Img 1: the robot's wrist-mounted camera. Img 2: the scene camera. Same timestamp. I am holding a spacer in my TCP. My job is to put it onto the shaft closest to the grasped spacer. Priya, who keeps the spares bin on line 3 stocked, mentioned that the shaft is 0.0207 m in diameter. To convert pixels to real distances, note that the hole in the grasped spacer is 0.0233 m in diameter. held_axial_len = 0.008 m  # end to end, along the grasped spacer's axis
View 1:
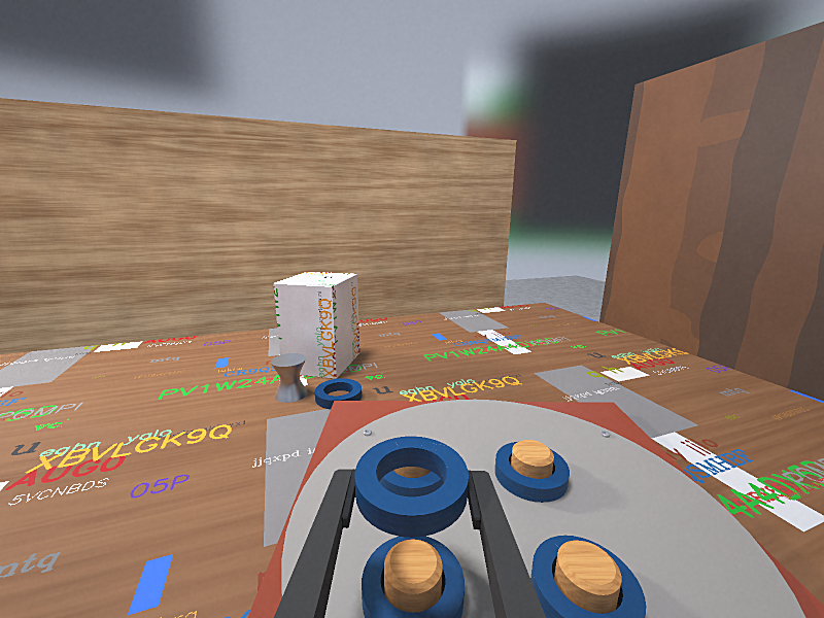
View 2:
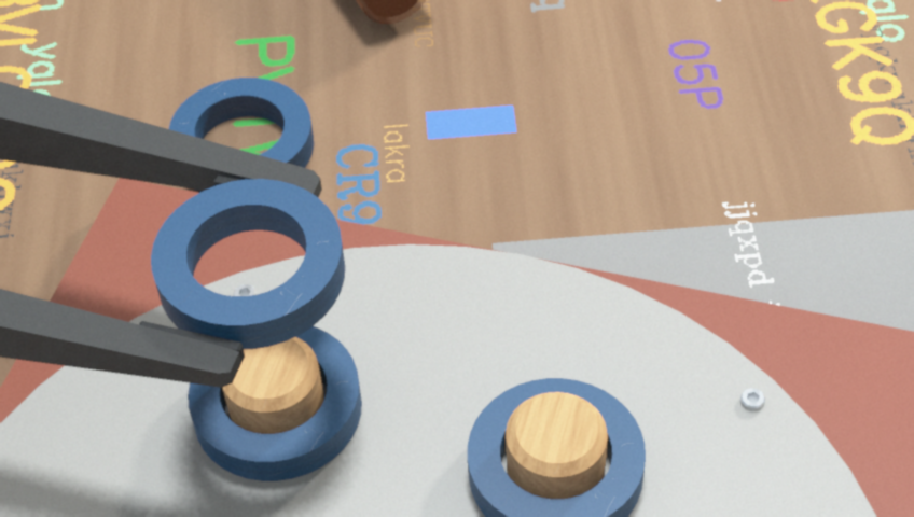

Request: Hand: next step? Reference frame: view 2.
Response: It's lined up and straight, so push it straight on.
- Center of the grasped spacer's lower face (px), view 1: (411, 490)
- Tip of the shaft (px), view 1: (413, 560)
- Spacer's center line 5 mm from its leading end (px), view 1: (411, 477)
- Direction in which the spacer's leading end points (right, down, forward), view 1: [-0.01, 0.96, 0.27]
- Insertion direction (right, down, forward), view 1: [-0.01, 0.96, 0.27]
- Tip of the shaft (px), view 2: (268, 366)
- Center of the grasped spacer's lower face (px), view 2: (252, 275)
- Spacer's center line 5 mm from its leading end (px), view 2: (248, 259)
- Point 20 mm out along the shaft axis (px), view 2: (255, 307)
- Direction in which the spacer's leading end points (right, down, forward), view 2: [0.04, 0.64, 0.77]
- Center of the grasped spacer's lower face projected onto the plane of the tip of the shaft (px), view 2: (271, 363)
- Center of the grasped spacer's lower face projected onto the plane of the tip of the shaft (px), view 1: (410, 559)
